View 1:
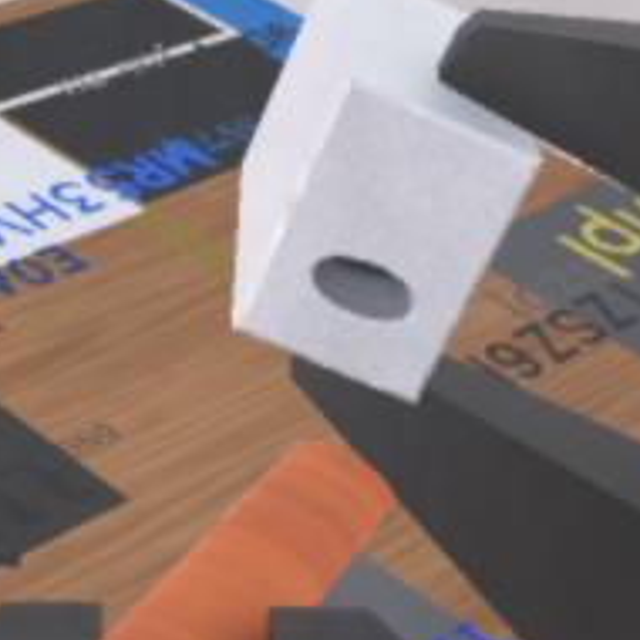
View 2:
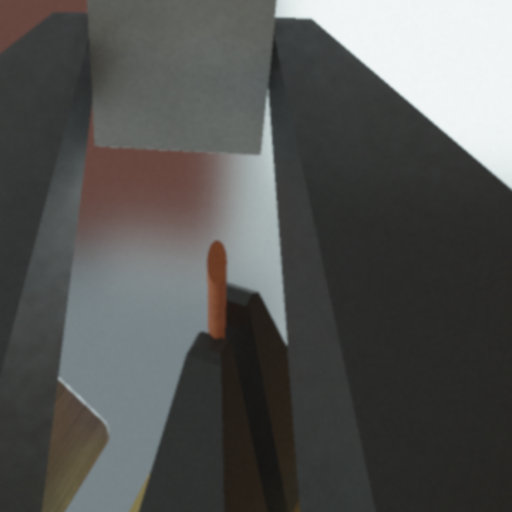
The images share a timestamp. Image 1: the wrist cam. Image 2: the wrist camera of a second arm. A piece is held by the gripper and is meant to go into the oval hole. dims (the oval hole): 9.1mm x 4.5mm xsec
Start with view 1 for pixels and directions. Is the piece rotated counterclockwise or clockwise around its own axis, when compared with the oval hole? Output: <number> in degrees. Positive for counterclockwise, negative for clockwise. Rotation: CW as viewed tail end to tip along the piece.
-2

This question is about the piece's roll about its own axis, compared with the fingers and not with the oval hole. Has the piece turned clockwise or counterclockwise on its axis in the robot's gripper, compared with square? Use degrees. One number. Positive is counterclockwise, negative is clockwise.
-24

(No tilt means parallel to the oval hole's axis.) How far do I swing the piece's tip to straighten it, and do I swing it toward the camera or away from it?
8°, toward the camera

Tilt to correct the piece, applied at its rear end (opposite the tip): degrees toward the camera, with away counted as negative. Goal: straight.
-8°

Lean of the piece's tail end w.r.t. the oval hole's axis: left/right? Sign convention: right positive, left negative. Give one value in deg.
-17

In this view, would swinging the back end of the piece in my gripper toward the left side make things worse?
Yes

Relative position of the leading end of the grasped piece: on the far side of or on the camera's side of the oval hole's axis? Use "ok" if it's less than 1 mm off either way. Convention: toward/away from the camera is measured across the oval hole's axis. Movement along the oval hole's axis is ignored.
Far side
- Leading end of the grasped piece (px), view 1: [343, 476]
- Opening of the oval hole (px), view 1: [363, 290]
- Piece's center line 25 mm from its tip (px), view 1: [222, 614]
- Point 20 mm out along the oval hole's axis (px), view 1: [372, 384]
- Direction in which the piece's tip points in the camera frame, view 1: [0.37, -0.43, 0.82]
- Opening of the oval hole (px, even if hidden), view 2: [207, 117]
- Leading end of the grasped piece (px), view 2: [217, 262]
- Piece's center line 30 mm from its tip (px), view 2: [216, 325]
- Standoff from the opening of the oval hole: 31.2 mm
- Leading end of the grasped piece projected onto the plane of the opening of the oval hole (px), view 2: [227, 112]
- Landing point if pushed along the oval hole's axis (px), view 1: [333, 314]
